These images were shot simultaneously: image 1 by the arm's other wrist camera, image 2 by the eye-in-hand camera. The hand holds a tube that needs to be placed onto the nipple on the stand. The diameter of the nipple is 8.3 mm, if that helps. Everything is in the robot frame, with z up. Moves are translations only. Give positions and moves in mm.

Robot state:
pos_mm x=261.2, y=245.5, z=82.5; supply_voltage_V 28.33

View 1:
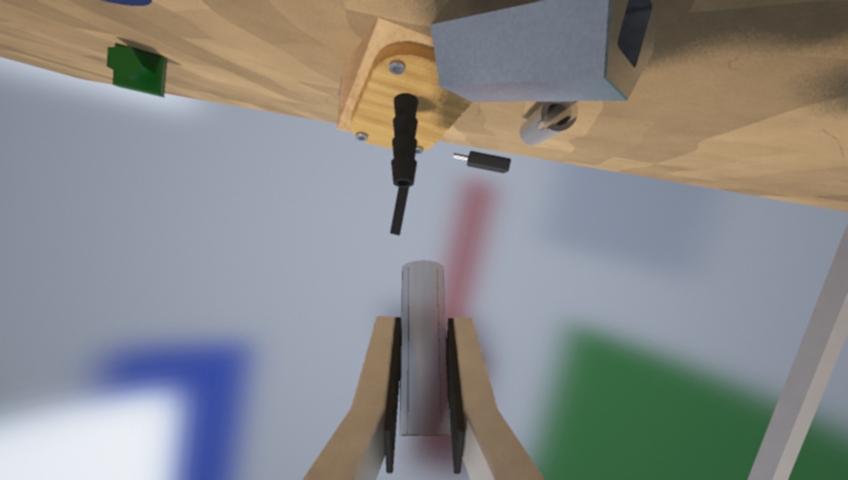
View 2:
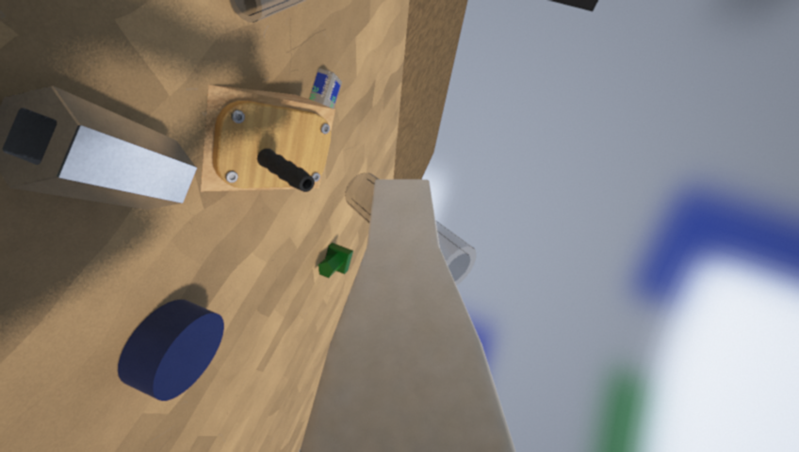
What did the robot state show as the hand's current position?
x=261.2, y=245.5, z=82.5
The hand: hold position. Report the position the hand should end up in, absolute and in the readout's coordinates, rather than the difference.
x=261.2, y=245.5, z=82.5
